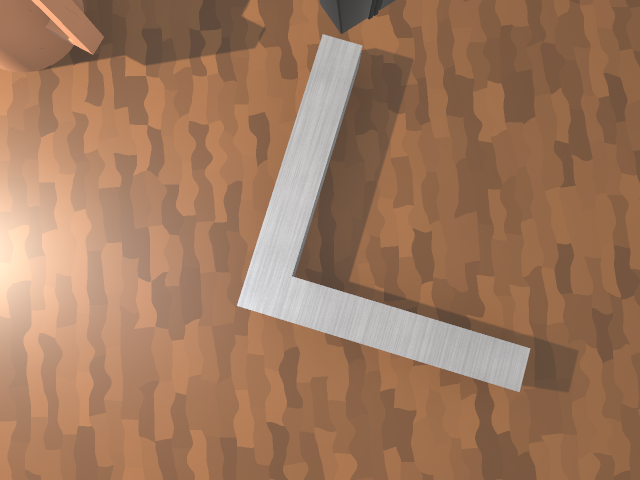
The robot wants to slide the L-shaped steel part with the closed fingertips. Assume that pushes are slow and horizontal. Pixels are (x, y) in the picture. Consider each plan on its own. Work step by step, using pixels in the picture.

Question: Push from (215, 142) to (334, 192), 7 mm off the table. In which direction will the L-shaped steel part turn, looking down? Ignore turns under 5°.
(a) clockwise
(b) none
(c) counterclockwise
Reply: Center of mass: (345, 245)
Looking along the push, its line passes 26 mm left of the center of mass.
Pushing on the left turns it clockwise.
Answer: a

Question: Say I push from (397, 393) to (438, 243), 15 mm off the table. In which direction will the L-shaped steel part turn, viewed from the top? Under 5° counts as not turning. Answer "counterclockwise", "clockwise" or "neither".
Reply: Center of mass: (345, 245)
Looking along the push, its line passes 49 mm right of the center of mass.
Pushing on the right turns it counterclockwise.
Answer: counterclockwise

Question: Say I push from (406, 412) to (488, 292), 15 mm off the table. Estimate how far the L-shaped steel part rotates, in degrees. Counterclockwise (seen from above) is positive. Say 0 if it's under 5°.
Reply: Center of mass: (345, 245)
Looking along the push, its line passes 78 mm right of the center of mass.
Pushing on the right turns it counterclockwise.
Answer: 26

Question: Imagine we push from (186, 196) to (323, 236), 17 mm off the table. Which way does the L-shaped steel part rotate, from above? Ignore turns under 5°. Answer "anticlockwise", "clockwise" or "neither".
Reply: Center of mass: (345, 245)
Looking along the push, its line passes 1 mm left of the center of mass.
That leaves almost no lever to turn it.
Answer: neither

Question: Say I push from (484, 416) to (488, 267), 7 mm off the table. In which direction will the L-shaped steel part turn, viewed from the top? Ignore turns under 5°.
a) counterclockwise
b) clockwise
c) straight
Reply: Center of mass: (345, 245)
Looking along the push, its line passes 82 mm right of the center of mass.
Pushing on the right turns it counterclockwise.
Answer: a
